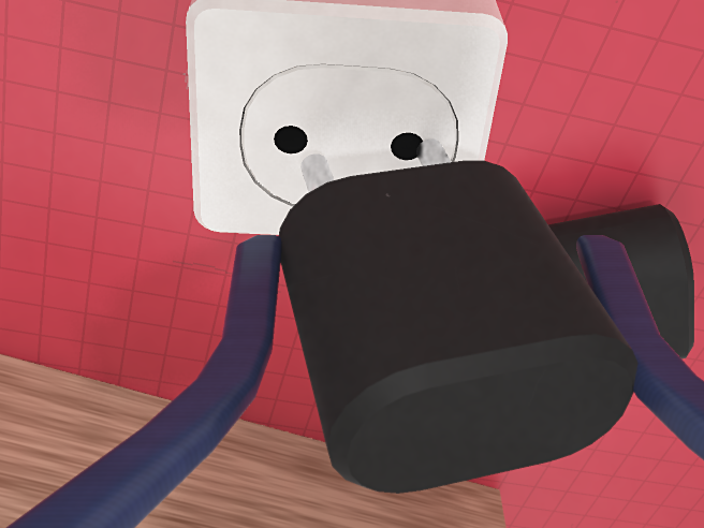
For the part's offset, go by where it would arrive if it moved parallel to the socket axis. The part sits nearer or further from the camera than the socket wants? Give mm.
Further, 1 mm.

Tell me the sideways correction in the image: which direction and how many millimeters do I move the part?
Left, 4 mm

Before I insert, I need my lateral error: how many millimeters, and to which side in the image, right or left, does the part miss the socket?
4 mm, right

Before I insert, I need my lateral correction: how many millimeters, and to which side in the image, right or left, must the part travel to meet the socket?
4 mm, left

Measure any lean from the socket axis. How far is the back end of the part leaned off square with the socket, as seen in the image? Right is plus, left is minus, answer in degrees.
13°

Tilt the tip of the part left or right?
Right

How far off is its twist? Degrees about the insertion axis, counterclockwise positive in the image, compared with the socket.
+4
